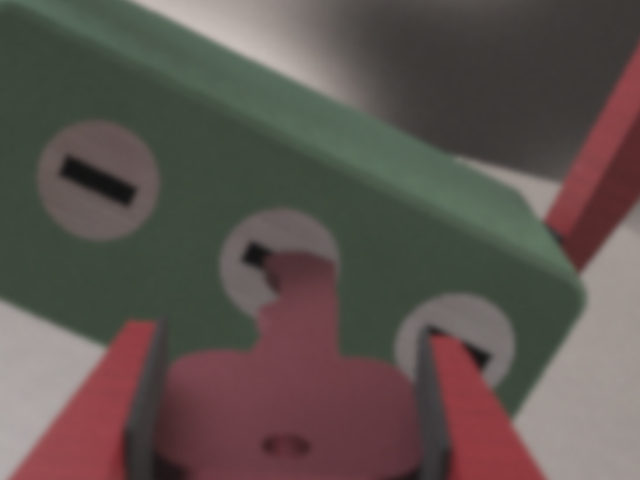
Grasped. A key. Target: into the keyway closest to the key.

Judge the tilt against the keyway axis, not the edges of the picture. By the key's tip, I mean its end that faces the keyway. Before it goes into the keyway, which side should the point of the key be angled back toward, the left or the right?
It should be angled back toward the left.
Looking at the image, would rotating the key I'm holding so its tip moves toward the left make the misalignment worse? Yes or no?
No
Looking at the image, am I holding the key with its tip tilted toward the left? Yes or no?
No
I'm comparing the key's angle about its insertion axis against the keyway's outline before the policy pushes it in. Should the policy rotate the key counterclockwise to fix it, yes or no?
No.
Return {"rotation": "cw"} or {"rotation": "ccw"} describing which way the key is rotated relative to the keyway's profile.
{"rotation": "ccw"}
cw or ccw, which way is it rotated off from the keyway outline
ccw
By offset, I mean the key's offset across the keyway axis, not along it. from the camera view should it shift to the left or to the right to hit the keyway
to the left
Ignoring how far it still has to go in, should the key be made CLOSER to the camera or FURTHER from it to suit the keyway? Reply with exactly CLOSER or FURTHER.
FURTHER
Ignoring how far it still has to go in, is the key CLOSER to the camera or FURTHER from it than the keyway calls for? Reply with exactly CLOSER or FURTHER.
CLOSER
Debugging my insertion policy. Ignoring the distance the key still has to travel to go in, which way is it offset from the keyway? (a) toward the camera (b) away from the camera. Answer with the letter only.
a
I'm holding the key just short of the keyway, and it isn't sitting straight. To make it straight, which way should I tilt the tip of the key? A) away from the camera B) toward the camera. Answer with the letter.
A
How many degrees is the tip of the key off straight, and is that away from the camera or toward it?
2°, toward the camera
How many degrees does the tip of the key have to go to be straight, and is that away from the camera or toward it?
2°, away from the camera
